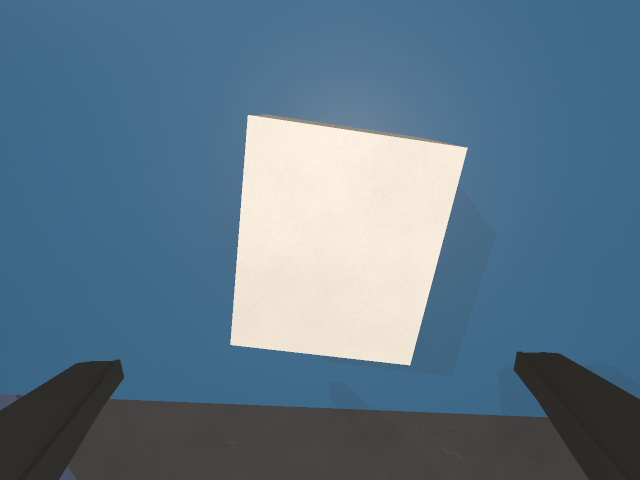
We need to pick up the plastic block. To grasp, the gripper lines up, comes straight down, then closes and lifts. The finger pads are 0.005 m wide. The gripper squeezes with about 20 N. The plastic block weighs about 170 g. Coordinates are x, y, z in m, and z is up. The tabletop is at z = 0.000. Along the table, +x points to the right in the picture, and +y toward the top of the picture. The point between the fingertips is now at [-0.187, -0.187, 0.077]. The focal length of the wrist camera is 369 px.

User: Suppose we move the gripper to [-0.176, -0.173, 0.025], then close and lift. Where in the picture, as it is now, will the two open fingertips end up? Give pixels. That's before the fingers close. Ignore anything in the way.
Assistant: [222, 233] and [476, 229]

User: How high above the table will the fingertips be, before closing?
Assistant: 0.025 m

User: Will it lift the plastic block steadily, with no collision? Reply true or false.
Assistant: true

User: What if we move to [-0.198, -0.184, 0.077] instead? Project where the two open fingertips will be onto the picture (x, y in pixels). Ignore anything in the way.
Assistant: [70, 356] and [468, 348]

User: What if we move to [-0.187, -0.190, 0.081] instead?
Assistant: [117, 390] and [520, 382]

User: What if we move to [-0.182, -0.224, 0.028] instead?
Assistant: [217, 365] and [446, 360]

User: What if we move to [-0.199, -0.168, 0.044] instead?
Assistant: [125, 240] and [426, 234]
